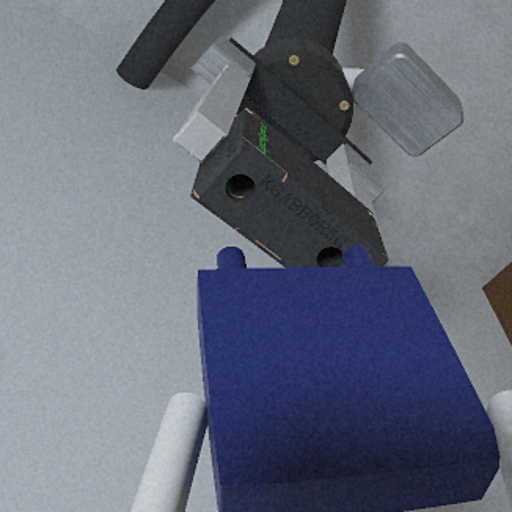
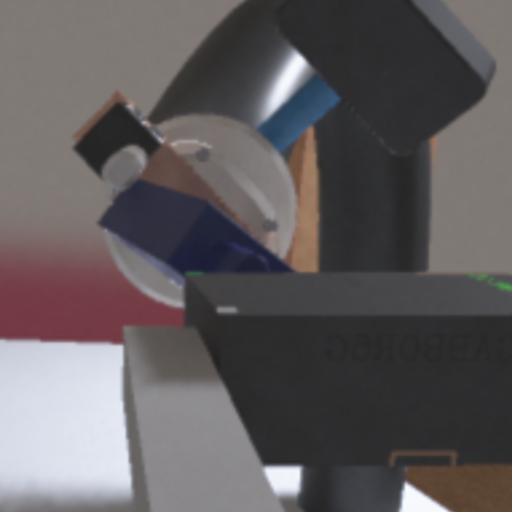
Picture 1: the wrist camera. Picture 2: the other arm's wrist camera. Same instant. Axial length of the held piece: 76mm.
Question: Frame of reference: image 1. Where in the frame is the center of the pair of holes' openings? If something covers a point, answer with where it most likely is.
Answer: x=287, y=224
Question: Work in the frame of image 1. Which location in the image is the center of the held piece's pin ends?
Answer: x=294, y=255
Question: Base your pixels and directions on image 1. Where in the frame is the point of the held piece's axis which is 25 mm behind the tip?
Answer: x=311, y=315
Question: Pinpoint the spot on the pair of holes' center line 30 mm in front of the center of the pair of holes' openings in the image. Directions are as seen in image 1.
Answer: x=290, y=280
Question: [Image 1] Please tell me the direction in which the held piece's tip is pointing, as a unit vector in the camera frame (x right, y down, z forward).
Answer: [-0.23, -0.68, 0.70]
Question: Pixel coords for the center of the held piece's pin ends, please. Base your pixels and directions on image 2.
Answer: x=316, y=324
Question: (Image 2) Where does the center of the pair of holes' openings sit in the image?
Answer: x=355, y=330
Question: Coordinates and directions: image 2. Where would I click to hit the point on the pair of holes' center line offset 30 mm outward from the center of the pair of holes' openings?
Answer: x=308, y=296
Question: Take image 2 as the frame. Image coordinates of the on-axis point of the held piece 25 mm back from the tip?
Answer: x=264, y=297
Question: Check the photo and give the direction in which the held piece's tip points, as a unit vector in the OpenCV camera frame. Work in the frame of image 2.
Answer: [0.20, 0.25, -0.95]
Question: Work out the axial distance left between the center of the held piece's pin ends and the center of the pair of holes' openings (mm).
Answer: 11.7
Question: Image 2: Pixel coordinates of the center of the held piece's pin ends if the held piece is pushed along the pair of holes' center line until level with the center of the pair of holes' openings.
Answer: x=335, y=339
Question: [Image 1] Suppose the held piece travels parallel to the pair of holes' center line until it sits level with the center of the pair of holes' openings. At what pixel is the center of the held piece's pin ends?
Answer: x=292, y=235
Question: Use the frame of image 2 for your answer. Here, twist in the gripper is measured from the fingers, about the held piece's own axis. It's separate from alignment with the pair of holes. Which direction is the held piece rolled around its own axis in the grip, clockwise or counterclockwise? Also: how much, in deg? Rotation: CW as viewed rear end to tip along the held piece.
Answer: 10° clockwise
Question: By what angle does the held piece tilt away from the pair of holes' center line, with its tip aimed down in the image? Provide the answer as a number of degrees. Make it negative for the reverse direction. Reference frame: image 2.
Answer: 1
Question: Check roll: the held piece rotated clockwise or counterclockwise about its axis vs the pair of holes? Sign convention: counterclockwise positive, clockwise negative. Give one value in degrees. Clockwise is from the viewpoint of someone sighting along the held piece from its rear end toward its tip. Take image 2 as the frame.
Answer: 37
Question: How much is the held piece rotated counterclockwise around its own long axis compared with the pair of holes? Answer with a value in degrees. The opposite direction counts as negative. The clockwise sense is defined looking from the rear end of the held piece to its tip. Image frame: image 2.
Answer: 37
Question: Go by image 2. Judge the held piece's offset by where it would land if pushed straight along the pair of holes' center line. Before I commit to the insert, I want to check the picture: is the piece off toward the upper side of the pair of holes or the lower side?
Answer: It's off toward the lower side in the picture.
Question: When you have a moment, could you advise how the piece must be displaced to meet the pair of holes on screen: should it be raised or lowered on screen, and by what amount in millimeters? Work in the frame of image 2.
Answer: Raised, 1.6 mm
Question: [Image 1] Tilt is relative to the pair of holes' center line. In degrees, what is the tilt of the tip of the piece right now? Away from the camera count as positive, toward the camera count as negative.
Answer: -6°
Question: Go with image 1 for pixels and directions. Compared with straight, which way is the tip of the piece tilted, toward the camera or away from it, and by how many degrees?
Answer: Toward the camera, 6°
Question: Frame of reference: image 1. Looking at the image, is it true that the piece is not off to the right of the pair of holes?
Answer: No
